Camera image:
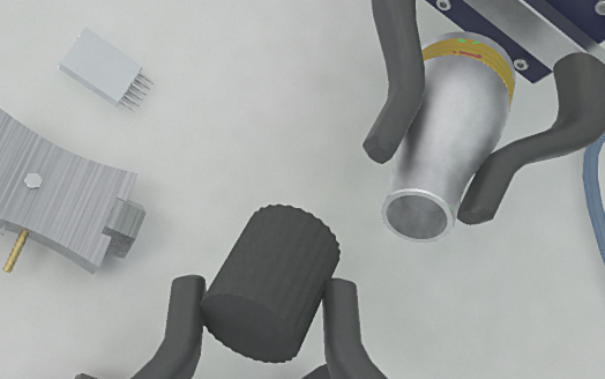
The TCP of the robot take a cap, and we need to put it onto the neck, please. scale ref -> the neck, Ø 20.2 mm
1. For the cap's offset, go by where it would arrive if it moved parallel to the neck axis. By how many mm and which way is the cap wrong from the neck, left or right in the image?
28.1 mm left

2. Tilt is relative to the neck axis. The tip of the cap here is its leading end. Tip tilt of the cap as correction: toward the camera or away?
As correction, the tip should be tilted 2° toward the camera.

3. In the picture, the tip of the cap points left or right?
right

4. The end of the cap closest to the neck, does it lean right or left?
It leans right.
